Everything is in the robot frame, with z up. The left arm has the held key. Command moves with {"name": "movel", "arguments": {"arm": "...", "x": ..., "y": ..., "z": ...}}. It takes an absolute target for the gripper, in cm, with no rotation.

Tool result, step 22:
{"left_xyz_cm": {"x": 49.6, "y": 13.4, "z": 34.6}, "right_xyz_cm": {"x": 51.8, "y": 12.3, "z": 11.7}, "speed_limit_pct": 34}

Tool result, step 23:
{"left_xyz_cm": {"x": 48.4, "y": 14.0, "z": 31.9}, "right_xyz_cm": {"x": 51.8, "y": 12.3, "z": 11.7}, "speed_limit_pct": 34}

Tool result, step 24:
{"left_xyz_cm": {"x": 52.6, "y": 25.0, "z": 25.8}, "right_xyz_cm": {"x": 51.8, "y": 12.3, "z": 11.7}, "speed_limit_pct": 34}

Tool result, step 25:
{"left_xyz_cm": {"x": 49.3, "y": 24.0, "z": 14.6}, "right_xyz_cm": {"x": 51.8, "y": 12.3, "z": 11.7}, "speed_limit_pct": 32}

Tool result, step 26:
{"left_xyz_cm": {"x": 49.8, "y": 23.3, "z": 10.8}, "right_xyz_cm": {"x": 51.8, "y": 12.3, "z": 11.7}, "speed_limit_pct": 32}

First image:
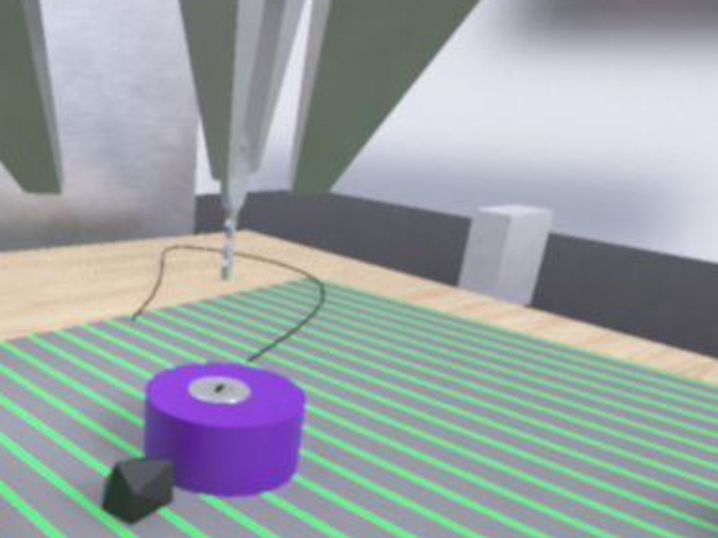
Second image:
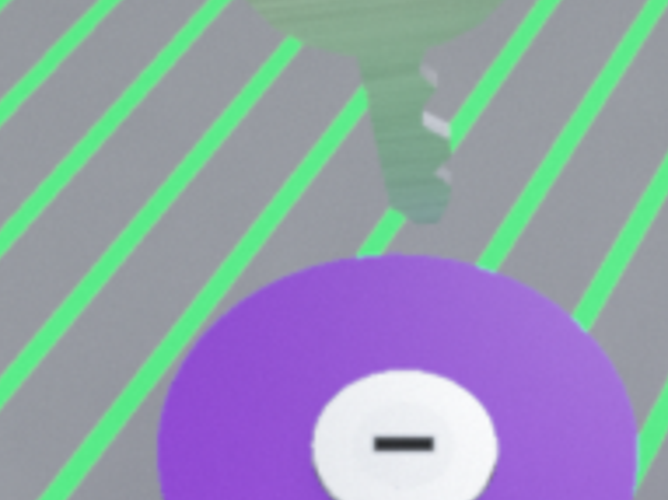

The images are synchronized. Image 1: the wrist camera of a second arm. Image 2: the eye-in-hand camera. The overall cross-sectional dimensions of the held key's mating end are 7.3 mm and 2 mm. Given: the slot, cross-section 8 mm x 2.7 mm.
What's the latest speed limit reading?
32%
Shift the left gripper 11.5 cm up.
{"name": "movel", "arguments": {"arm": "left", "x": 49.8, "y": 23.3, "z": 22.3}}
